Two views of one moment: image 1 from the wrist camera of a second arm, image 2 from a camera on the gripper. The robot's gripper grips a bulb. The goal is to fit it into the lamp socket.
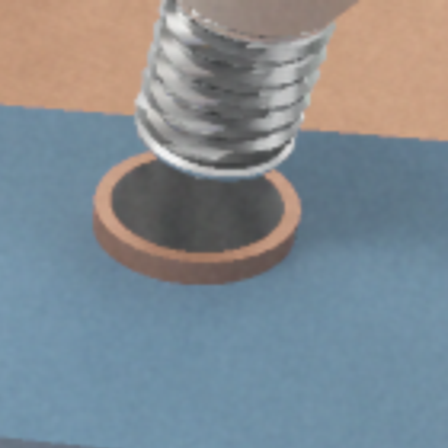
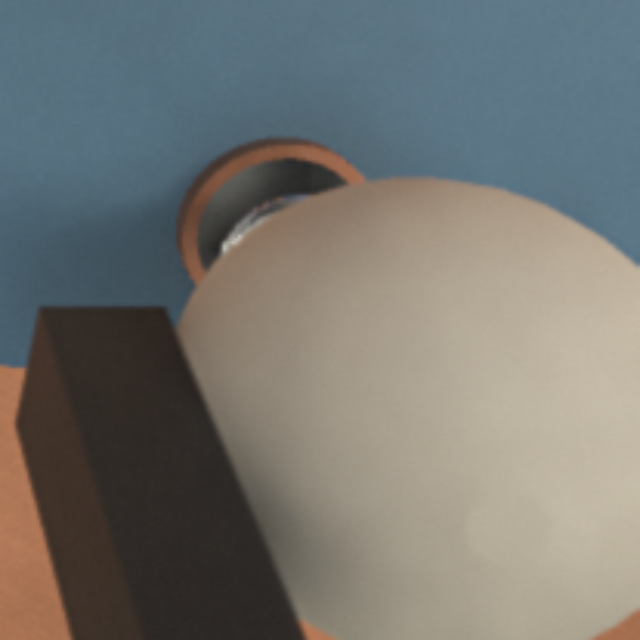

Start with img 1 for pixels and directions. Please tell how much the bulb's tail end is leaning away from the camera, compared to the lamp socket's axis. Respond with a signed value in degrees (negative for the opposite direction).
-4
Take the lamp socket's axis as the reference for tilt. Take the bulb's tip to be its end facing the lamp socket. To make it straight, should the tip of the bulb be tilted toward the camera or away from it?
The tip should be tilted 4° toward the camera.
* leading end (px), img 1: (212, 132)
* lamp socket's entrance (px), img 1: (196, 202)
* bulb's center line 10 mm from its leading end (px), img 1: (237, 47)
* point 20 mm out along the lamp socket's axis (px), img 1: (224, 23)
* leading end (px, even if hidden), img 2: (298, 266)
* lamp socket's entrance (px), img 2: (279, 234)
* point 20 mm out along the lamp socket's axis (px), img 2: (347, 307)
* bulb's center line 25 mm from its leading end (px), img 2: (365, 350)
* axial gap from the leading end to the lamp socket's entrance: 7.8 mm
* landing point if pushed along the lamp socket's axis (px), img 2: (274, 240)
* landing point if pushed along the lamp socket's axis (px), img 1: (201, 199)
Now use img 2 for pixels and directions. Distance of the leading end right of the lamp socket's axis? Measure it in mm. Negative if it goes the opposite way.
-0.5
